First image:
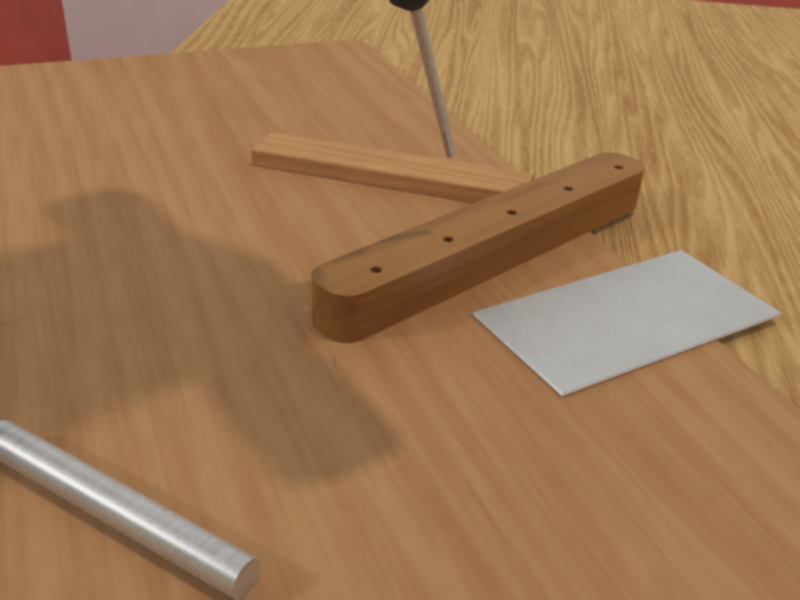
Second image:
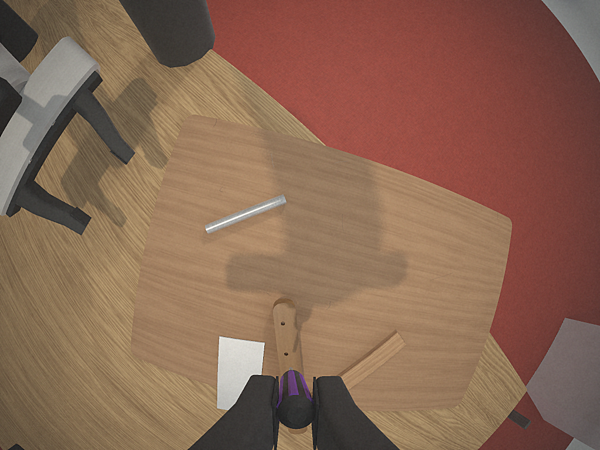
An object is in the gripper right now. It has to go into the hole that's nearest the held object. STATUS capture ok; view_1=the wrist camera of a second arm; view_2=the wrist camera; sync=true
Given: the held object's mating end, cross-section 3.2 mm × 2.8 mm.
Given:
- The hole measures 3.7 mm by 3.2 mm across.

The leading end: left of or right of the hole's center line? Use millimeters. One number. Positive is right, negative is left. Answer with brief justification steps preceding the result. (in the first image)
Leading end at [451, 154], hole at [448, 239]
Gap along the axis ≈ 26.3 mm
Pushed straight in, it lands at [444, 235]
Its miss has a component of 4.7 px left
Scale that way ≈ 3.32 px/mm
Offset = 4.7 / 3.32 = 1.4 mm
Final answer: -1.4

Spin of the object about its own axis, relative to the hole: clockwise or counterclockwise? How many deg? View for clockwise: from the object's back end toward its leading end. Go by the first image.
Unclear from this view: somewhere between 38° clockwise and 4° counterclockwise. A closer look or another angle would help.

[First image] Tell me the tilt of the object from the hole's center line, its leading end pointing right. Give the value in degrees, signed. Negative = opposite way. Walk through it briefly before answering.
Leading end at [451, 154]
30 mm back along its center line: [429, 66]
If it were straight, that would be at [459, 51]
The difference has a component of 28.2 px left
At about 3.79 px/mm, that's 28.2 / 3.79 = 7.4 mm
Its back end leans asin(7.4 / 30) = 14° that way, so its leading end points right
Final answer: 14

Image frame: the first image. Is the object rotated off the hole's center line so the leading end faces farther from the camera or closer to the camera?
farther

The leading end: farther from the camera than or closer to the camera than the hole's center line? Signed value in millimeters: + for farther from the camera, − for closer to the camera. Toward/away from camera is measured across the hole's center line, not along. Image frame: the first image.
2.0

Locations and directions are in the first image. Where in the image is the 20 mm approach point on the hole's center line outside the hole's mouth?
[453, 178]

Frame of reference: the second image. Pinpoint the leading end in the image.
[290, 368]

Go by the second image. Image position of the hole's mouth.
[286, 354]

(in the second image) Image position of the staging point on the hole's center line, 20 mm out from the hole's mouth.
[287, 364]

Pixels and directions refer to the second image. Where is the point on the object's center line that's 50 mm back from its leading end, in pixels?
[292, 379]

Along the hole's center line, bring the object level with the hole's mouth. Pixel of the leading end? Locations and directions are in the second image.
[289, 354]
